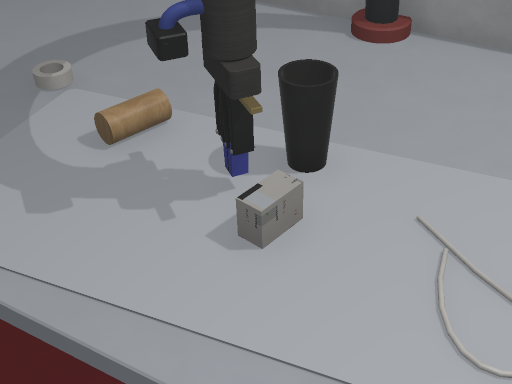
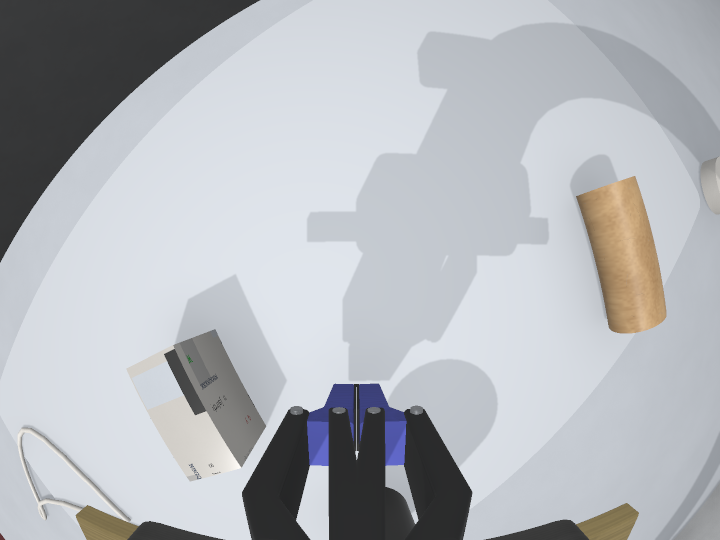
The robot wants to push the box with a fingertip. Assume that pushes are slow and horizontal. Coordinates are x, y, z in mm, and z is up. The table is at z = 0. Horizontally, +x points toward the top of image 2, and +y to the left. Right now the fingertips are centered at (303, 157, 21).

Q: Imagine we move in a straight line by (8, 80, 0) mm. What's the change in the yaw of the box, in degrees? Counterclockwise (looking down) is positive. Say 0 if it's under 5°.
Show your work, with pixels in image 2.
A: The push goes from (356, 402) to (196, 377).
In image 2, it goes mostly left.
The center of mass is at (200, 402).
The push's line passes above the center of mass.
Pushing left, above the center of mass, turns it counterclockwise.
Answer: 21
